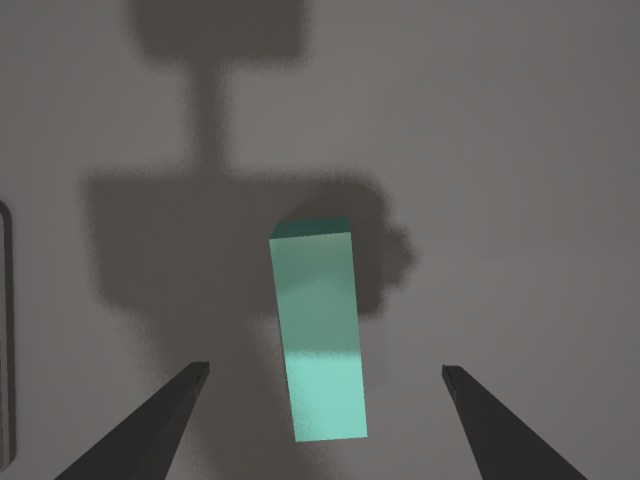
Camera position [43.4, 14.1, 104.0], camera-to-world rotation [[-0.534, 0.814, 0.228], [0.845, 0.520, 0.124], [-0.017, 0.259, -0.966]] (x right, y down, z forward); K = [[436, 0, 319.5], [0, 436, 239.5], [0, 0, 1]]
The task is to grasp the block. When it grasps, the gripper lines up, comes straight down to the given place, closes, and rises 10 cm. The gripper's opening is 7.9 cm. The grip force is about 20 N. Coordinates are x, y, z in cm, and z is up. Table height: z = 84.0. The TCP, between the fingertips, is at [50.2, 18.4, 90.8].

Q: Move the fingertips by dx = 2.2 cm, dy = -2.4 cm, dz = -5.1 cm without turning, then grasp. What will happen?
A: A finger hits the block on the way in.

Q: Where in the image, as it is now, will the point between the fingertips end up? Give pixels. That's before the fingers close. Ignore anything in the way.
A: [256, 317]

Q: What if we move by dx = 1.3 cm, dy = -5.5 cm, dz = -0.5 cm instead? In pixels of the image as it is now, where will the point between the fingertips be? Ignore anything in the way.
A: [168, 311]

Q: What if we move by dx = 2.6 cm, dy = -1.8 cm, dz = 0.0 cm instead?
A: [241, 399]
